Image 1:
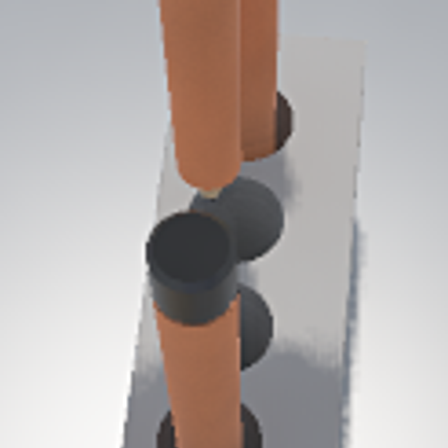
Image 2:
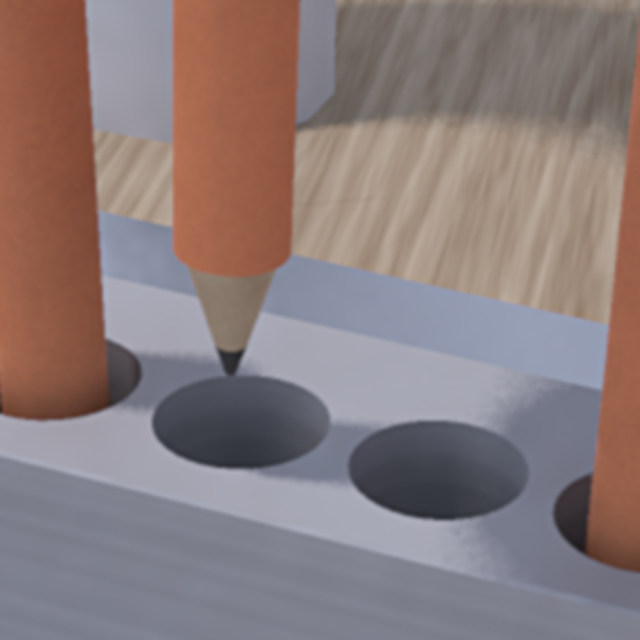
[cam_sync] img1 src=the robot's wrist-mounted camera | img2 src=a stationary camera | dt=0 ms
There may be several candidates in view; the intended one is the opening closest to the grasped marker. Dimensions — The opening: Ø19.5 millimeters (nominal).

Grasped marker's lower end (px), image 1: (210,199)
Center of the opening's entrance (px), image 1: (235,219)
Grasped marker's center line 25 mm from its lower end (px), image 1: (207,131)
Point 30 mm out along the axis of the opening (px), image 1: (233,137)
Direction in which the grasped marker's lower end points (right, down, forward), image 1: [0.01, 0.39, 0.92]
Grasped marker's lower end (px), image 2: (230,372)
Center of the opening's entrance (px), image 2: (241,420)
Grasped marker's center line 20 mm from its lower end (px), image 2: (233,203)
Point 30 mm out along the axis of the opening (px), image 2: (238,173)
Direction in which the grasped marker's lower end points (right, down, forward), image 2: [-0.11, 0.83, 0.55]
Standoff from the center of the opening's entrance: 8.9 mm
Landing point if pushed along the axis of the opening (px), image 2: (231,442)
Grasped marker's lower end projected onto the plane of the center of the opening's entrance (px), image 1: (212,221)
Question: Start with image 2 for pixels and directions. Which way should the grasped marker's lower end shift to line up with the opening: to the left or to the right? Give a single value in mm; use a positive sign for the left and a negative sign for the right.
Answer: -1.1
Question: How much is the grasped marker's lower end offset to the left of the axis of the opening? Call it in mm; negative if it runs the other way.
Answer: 1.1
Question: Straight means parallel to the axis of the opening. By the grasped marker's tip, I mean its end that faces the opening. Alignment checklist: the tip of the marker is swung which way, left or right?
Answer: left
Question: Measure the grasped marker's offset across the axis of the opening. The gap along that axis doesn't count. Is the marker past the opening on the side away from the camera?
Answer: No
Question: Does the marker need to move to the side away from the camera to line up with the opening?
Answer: Yes
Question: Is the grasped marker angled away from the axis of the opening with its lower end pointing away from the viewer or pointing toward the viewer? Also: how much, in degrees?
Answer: 1° away
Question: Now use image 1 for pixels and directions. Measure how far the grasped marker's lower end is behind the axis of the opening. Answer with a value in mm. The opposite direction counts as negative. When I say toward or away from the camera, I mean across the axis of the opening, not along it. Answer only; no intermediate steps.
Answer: -0.3
